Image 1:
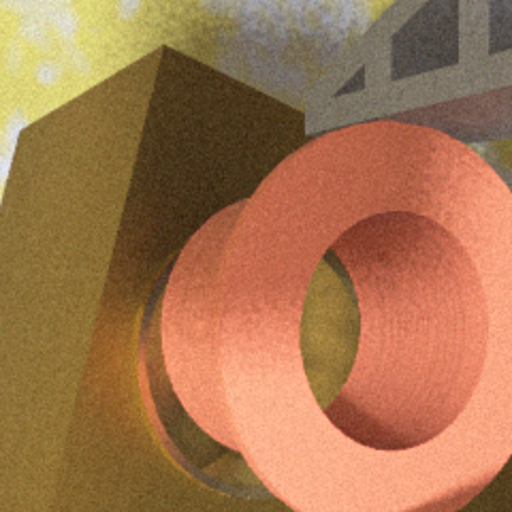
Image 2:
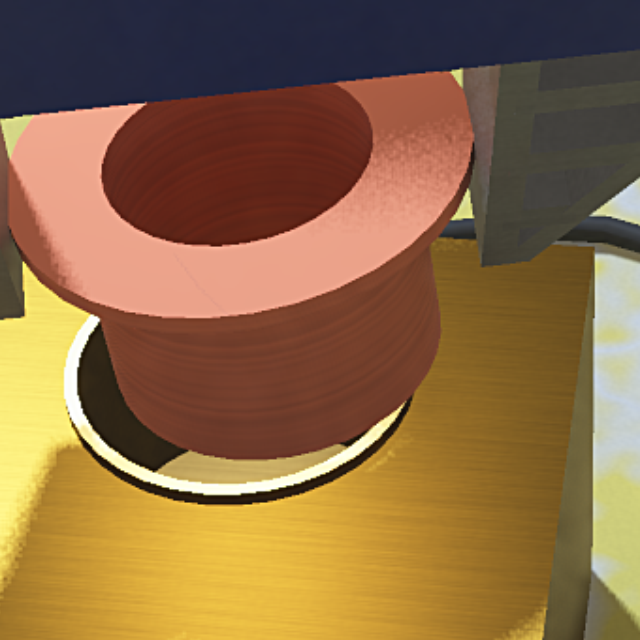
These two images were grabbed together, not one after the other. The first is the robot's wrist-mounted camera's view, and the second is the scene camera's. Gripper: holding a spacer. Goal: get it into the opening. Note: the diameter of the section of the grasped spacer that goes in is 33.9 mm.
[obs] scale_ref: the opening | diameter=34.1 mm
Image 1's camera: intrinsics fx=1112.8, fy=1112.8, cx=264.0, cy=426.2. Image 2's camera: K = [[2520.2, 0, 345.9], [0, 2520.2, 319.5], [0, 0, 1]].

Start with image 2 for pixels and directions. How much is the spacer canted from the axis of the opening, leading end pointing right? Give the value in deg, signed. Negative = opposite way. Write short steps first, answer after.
Leading end at (277, 340)
20 mm back along its center line: (245, 193)
If it were straight, that would be at (261, 191)
The difference has a component of 16.0 px left
At about 10.27 px/mm, that's 16.0 / 10.27 = 1.6 mm
Its back end leans asin(1.6 / 20) = 5° that way, so its leading end points right
Final answer: 5
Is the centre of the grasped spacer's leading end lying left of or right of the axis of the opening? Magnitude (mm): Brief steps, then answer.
Leading end at (277, 340), opening at (239, 364)
Gap along the axis ≈ 3.2 mm
Pushed straight in, it lands at (280, 362)
Its miss has a component of 40.3 px right
Scale that way ≈ 9.65 px/mm
Offset = 40.3 / 9.65 = 4.2 mm
Final answer: Right, 4.2 mm
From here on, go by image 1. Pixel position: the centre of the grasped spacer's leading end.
(278, 327)
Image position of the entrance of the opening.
(262, 360)
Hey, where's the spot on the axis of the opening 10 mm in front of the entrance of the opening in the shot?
(305, 358)
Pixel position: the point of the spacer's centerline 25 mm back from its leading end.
(399, 332)
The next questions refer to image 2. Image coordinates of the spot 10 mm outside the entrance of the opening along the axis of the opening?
(230, 293)
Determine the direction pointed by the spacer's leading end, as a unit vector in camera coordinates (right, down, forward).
[0.14, 0.72, 0.68]
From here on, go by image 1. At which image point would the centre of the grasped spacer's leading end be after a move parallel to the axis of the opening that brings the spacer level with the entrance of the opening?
(265, 328)
